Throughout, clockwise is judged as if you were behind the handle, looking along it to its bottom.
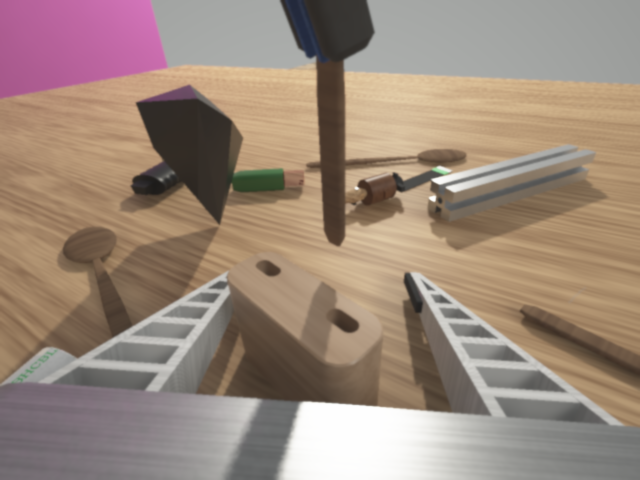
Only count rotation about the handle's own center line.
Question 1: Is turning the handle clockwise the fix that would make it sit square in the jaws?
Yes

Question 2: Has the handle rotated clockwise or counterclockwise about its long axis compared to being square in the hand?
Counterclockwise
